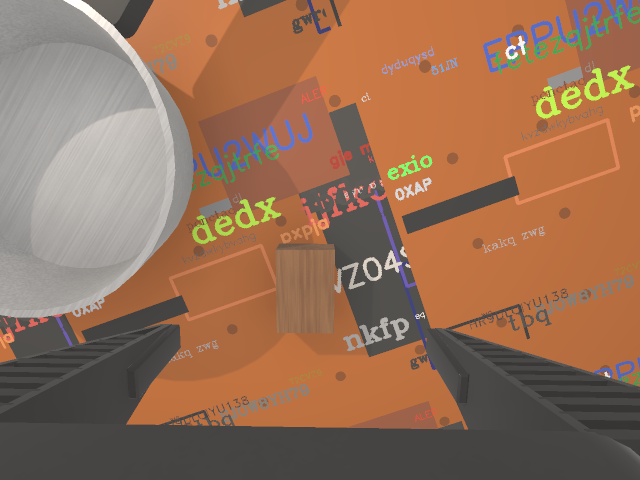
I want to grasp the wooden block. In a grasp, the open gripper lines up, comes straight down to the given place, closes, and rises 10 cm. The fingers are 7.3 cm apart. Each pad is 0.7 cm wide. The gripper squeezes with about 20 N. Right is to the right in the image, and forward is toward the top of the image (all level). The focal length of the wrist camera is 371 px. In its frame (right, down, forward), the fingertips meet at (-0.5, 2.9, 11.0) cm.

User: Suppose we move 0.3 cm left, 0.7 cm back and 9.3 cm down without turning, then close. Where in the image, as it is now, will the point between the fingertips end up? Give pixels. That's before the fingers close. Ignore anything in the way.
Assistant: (305, 277)

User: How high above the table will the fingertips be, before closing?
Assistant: 1.4 cm

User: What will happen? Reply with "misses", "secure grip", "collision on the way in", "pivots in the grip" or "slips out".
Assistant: secure grip
